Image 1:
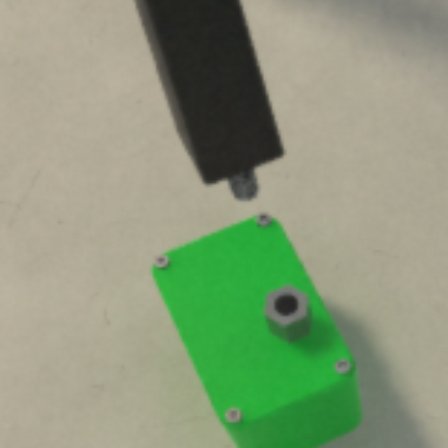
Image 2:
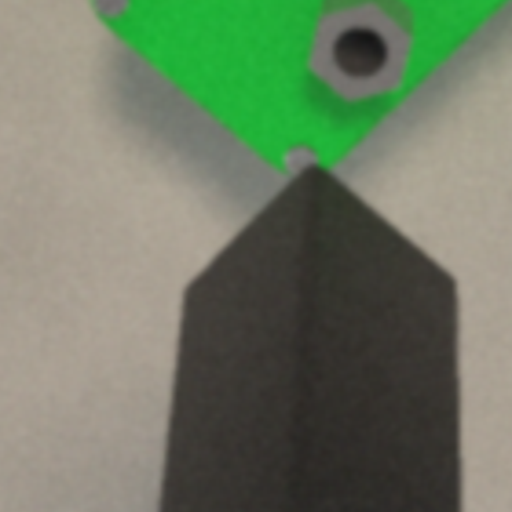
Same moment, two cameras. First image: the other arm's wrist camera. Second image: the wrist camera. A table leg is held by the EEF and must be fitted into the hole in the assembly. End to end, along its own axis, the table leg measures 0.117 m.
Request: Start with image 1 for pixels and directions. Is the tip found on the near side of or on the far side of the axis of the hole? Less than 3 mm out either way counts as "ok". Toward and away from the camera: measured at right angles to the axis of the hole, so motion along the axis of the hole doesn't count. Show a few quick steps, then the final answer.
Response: Image 1: tip at (245, 191), hole at (286, 304)
Image 2: tip at (323, 222), hole at (360, 52)
Let g be the gap along the axis, d the offset away from image 1's camera, and s the offset to the right in image 1
s ≈ -2.0 mm
In image 1 it looks 33.1 mm out along the axis: 0.53 g + 0.85 d + 0.01 s = 33.1
In image 2 it looks 21.0 mm out along the axis: 0.35 g - 0.65 d + 0.67 s = 21.0
Solving: g = 63.1 mm, d = -0.4 mm
Answer: ok
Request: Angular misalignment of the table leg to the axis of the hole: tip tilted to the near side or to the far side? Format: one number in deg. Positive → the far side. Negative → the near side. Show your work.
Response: Tip at (245, 191)
50 mm back along its center line: (196, 30)
If it were straight, that would be at (199, 40)
The difference has a component of 10.8 px to the far side
At about 3.37 px/mm, that's 10.8 / 3.37 = 3.2 mm
Its tail end leans asin(3.2 / 50) = 4° that way, so its tip points to the near side
Answer: -4
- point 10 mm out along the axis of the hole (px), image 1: (281, 289)
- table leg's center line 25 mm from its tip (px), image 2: (319, 320)
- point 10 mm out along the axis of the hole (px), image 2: (357, 75)
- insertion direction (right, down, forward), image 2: [0.05, -0.42, 0.91]
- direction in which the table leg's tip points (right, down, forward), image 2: [0.00, -0.38, 0.93]
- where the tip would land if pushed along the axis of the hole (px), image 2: (349, 44)
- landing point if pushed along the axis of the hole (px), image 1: (281, 307)
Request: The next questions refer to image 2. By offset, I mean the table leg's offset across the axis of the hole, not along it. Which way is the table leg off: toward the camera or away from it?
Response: Toward the camera, 1.1 mm.
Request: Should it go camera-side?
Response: No.
